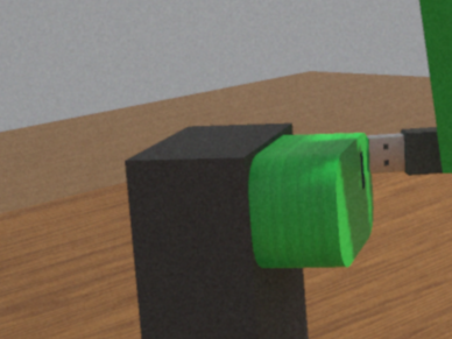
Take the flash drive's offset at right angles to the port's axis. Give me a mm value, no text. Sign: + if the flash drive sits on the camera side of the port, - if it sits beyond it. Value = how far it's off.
3.0
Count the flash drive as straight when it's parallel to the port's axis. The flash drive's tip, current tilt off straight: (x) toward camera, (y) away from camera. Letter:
x
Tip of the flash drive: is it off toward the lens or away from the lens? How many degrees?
Toward the lens, 21°
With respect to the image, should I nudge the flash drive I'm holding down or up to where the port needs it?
down
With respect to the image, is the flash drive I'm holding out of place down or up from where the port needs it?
up
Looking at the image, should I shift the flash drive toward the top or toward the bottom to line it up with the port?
Shift it toward the bottom of the image.
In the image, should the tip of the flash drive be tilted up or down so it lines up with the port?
up
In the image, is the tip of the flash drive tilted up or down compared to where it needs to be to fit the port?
down
